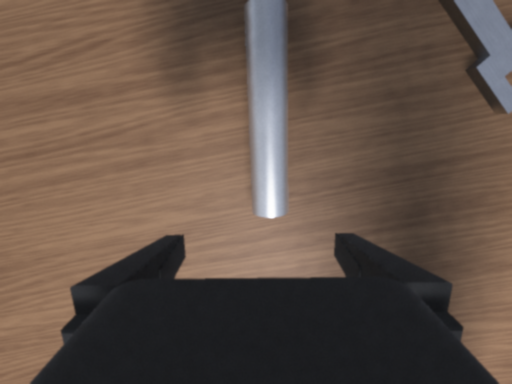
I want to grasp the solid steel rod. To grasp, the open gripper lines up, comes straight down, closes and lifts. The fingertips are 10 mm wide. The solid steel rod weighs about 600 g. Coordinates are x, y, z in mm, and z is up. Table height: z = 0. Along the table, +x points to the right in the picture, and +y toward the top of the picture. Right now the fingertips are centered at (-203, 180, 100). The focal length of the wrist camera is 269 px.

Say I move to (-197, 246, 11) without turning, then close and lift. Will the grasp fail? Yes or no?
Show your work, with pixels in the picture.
Open fingertips: (222, 100) and (315, 99)
Their height above the table: 11 mm
Way in: clear.
The fingers overlap it by 16 mm from their tips.
Width at the pads: 26 mm
Once gripped, the pads press on it head-on.
Weight: about 600 g
Center of mass: (268, 118), 12 mm horizontally from the middle of where it's gripped
The pads can hold that.
Answer: No

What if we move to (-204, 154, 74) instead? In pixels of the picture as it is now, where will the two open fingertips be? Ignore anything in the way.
(198, 268) and (315, 267)

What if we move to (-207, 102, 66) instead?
(201, 336) and (304, 335)

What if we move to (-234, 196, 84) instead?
(128, 199) and (262, 197)

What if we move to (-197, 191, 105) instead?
(194, 225) and (354, 223)

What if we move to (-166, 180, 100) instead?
(271, 246) and (421, 244)

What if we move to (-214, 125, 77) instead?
(184, 317) and (297, 316)

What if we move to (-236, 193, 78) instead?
(129, 201) and (258, 199)

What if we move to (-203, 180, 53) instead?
(205, 210) and (312, 209)
